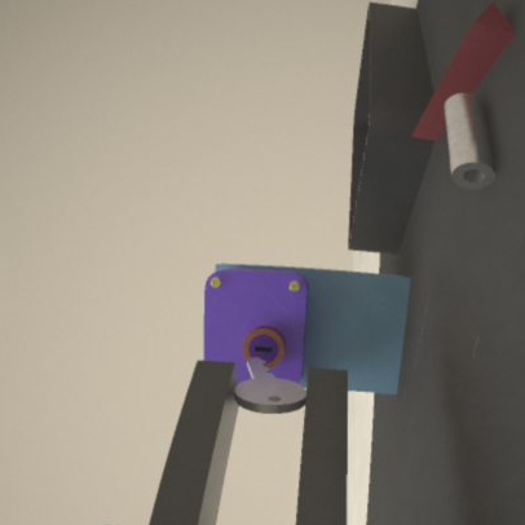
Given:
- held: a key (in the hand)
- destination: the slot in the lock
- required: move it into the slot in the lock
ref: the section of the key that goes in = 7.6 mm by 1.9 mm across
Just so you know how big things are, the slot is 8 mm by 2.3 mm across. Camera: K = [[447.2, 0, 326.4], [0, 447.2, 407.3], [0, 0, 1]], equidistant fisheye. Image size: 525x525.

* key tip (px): [256, 360]
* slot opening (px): [263, 349]
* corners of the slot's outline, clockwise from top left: [254, 346], [272, 347], [272, 352], [254, 351]
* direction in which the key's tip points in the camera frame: [-0.27, -0.41, 0.87]
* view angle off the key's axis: 20 degrees
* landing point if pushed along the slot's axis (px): [264, 346]
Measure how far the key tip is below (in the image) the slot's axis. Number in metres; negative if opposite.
-0.0011
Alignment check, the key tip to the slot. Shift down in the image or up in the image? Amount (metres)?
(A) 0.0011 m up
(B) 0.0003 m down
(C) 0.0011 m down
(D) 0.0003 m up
C
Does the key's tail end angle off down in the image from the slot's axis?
yes
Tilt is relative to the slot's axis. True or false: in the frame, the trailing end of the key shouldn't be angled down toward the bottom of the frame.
True
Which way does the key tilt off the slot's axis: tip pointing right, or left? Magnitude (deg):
left, 16 degrees
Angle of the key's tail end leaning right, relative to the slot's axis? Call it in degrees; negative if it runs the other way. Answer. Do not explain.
16
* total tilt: 16 degrees
